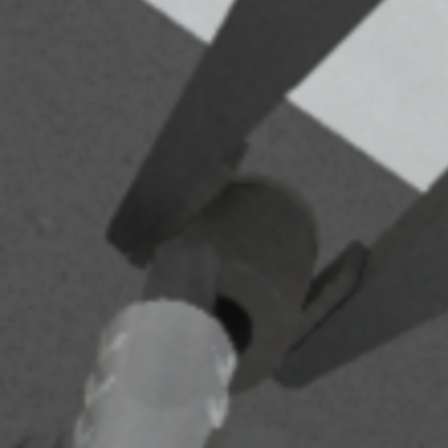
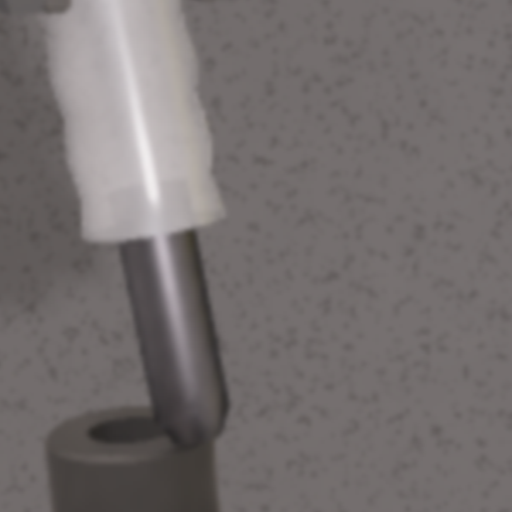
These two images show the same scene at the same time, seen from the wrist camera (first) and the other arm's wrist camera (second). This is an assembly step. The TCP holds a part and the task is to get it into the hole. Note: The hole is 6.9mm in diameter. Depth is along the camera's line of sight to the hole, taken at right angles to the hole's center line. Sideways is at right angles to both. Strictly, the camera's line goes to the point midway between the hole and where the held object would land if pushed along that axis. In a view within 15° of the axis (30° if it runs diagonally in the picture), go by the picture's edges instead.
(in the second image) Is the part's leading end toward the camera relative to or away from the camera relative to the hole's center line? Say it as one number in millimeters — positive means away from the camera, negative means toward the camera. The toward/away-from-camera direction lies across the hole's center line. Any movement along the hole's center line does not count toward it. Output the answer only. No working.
-5.6
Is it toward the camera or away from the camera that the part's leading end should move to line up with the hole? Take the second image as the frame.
Away
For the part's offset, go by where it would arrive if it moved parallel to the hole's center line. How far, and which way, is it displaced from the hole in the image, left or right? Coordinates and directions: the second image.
5.3 mm right
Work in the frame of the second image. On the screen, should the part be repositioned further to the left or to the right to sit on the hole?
It should be repositioned further to the left.
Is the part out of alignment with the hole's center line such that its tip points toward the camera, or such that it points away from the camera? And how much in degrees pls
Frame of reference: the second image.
Toward, 5°
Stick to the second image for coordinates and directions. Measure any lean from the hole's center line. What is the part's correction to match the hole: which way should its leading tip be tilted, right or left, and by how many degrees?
Left, 7 degrees
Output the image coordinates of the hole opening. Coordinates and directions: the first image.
(214, 328)
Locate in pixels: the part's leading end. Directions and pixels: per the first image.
(188, 254)
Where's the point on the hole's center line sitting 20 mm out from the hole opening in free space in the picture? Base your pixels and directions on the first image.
(173, 428)
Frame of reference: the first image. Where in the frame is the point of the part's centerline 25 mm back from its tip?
(154, 411)
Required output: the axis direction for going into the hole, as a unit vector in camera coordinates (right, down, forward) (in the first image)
[-0.01, -0.37, 0.93]
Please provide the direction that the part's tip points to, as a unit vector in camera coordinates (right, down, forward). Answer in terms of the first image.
[-0.07, -0.48, 0.87]
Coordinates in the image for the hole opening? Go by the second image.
(129, 429)
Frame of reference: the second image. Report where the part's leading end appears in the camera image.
(197, 437)
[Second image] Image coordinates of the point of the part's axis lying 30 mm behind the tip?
(121, 58)
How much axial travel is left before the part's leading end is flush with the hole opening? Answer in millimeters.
0.8 mm
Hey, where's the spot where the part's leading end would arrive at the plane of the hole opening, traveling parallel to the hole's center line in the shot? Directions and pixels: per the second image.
(198, 446)
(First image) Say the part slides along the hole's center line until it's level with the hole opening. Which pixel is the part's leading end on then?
(190, 251)
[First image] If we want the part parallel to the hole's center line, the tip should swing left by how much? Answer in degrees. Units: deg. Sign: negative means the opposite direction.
-6
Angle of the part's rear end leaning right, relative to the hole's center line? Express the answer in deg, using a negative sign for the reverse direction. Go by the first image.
6
